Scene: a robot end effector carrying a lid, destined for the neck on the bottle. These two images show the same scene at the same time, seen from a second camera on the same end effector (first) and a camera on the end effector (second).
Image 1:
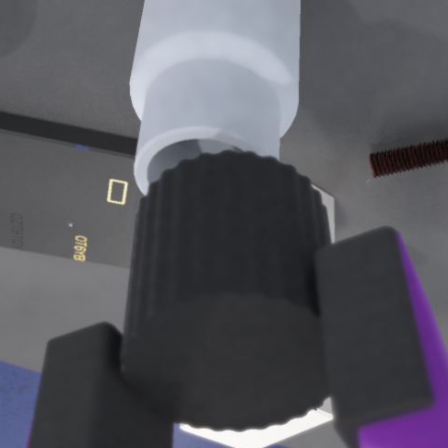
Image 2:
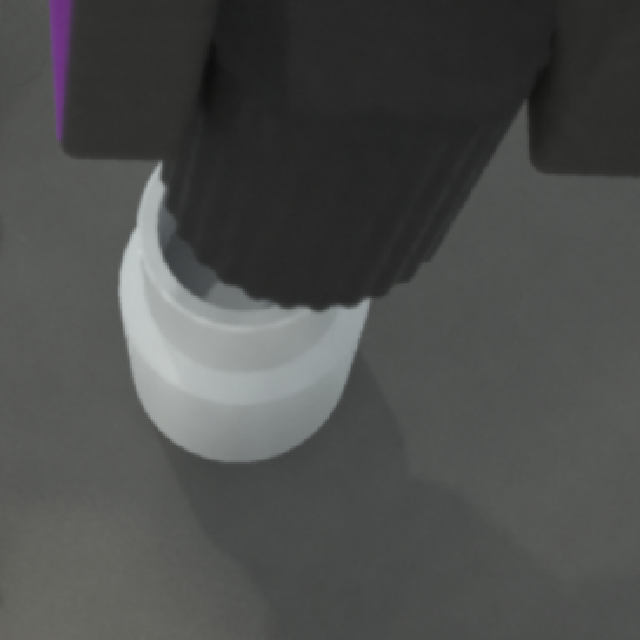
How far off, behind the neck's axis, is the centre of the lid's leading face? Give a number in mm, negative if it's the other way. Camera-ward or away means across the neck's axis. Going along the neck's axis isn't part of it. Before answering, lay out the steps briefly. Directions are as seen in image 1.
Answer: Image 1: leading end at (232, 228), neck at (206, 180)
Image 2: leading end at (308, 174), neck at (247, 222)
Let g be the gap along the axis, d the offset away from image 1's camera, and s the offset to the right in image 1
s ≈ 4.6 mm
In image 1 it looks 6.4 mm out along the axis: 0.76 g + 0.65 d - 0.02 s = 6.4
In image 2 it looks 4.4 mm out along the axis: 0.37 g - 0.83 d - 0.42 s = 4.4
Solving: g = 10.9 mm, d = -2.8 mm
So: -2.8
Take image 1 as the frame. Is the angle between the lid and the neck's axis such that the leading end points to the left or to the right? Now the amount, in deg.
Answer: left, 3 degrees
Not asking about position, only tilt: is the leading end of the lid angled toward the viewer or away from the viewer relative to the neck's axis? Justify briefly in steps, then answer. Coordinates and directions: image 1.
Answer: Leading end at (232, 228)
20 mm back along its center line: (234, 334)
If it were straight, that would be at (223, 349)
The difference has a component of 14.0 px toward the viewer
At about 3.75 px/mm, that's 14.0 / 3.75 = 3.7 mm
Its tail end leans asin(3.7 / 20) = 11° that way, so its leading end points away from the viewer
So: away
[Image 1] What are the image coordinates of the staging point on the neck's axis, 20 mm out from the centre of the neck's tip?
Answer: (195, 288)
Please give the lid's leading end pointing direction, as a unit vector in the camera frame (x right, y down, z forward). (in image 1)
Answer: [-0.04, -0.75, 0.67]
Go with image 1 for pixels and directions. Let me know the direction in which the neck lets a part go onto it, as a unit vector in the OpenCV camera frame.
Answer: [0.03, -0.85, 0.52]
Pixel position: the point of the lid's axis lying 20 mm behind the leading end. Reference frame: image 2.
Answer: (360, 38)
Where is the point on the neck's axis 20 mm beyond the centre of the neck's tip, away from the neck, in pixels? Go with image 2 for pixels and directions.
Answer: (253, 134)
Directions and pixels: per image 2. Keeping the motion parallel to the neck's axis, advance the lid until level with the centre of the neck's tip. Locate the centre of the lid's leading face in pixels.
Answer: (301, 219)
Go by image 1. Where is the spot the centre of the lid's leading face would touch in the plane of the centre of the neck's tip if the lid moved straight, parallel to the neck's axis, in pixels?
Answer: (236, 171)
